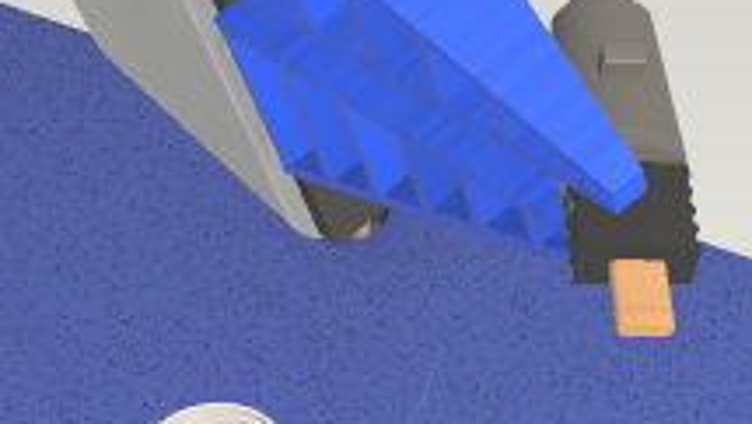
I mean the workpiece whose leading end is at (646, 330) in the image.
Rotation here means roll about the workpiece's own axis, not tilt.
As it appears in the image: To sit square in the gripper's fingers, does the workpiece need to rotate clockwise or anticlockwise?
anticlockwise
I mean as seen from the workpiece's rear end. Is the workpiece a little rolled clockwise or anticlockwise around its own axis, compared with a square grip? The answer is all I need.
anticlockwise
